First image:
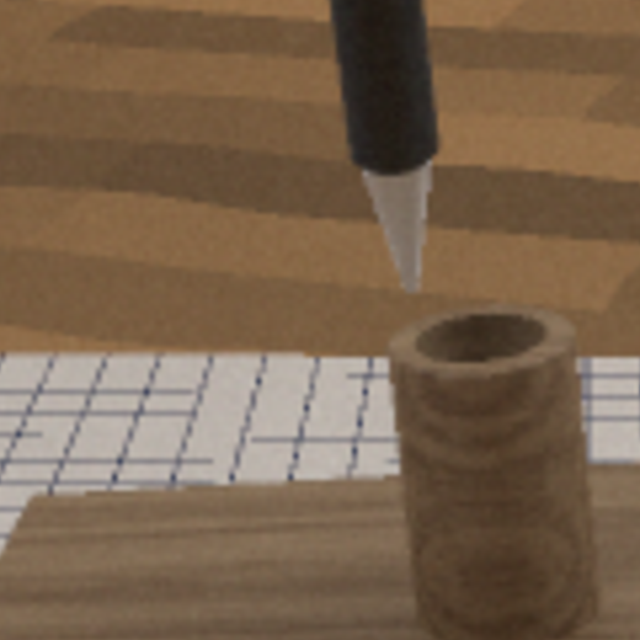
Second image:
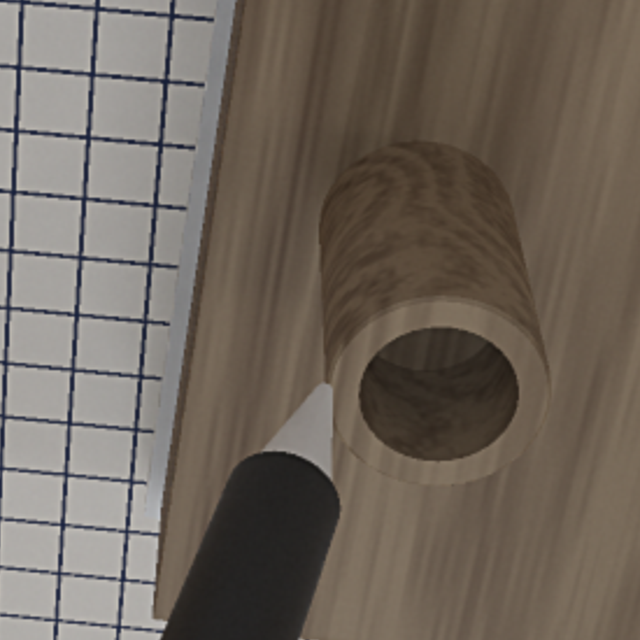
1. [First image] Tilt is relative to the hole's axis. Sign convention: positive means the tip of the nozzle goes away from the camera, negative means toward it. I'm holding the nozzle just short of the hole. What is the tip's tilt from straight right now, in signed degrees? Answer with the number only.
13
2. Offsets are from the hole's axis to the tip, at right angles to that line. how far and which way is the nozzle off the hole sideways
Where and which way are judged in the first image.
7 mm left
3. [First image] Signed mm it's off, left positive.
7 mm
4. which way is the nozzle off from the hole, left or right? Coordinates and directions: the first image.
left
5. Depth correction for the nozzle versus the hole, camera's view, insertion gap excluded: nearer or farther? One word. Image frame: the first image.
farther
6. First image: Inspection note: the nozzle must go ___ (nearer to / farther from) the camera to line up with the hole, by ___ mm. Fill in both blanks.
Farther from, 12 mm
